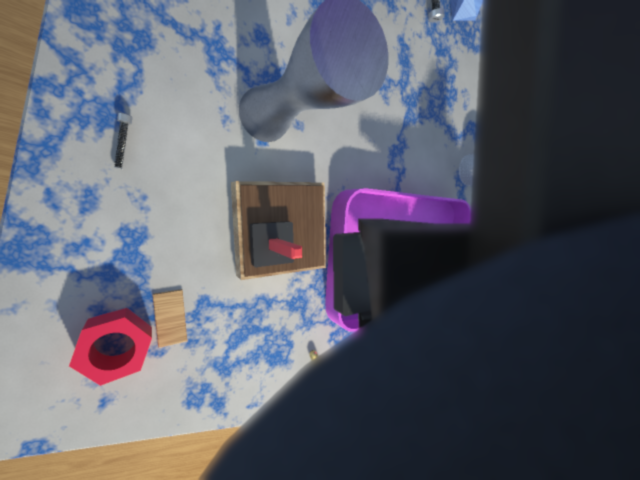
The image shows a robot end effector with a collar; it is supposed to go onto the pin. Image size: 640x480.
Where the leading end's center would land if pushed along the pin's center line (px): (297, 246)
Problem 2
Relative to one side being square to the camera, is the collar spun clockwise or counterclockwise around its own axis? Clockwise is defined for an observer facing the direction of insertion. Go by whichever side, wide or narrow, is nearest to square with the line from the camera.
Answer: Counterclockwise
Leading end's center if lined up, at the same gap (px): (364, 276)
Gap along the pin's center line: 69 mm
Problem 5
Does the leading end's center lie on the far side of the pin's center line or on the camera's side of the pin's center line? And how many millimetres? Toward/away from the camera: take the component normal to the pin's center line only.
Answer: Camera's side, 2 mm
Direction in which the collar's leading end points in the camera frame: [-0.49, -0.12, 0.86]
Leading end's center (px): (364, 268)
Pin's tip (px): (297, 252)
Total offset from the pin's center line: 4 mm
